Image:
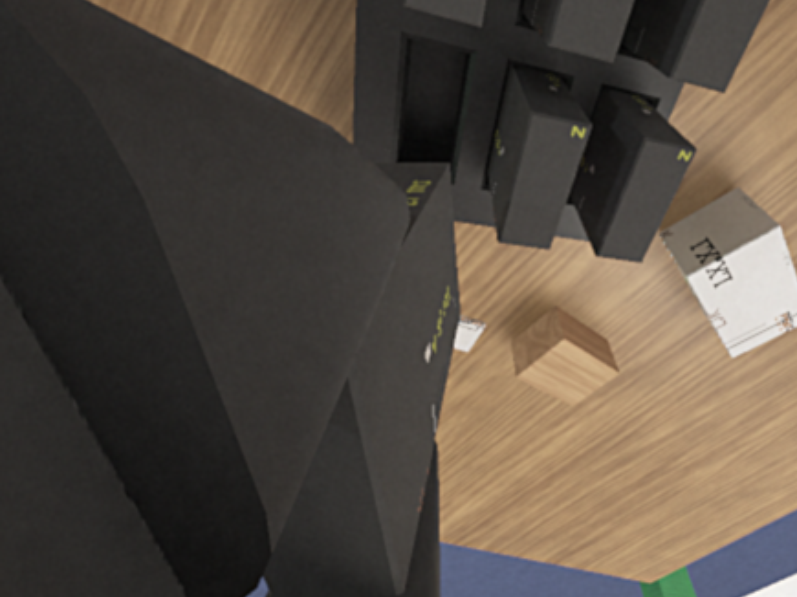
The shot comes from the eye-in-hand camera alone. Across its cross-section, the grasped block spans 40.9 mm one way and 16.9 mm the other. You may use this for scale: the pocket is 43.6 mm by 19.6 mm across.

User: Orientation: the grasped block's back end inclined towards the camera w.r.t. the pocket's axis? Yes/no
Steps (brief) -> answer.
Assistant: If it were straight, the grasped block would be seen about 34° from end-on
It's seen about 25° from end-on
Its back end leans 34 - 25 = 9° towards the camera, so its tip points away from the camera
Answer: yes
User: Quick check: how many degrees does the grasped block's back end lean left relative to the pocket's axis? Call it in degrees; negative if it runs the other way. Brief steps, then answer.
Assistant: Tip at (422, 243)
50 mm back along its center line: (363, 365)
If it were straight, that would be at (405, 408)
The difference has a component of 45.7 px left
At about 6.47 px/mm, that's 45.7 / 6.47 = 7.1 mm
Its back end leans asin(7.1 / 50) = 8° that way, so its tip points right
Answer: 8
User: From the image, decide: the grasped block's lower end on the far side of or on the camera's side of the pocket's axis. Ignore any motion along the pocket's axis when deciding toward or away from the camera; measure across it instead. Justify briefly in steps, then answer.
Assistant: Tip at (422, 243), pocket at (430, 116)
Gap along the axis ≈ 55.7 mm
Pushed straight in, it lands at (431, 154)
Its miss has a component of 37.6 px away from the camera
Scale that way ≈ 2.81 px/mm
Offset = 37.6 / 2.81 = 13.4 mm
Answer: far side
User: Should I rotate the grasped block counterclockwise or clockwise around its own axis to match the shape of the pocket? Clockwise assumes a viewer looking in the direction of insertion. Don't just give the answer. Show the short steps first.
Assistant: Across its tip, its midline runs from (391, 243) to (453, 242)
Matched to the pocket, that would run from (391, 236) to (453, 249)
So it's rolled about 13° counterclockwise
Answer: clockwise
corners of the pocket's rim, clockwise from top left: (406, 38), (471, 55), (450, 180), (395, 170)
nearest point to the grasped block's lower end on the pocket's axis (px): (420, 195)
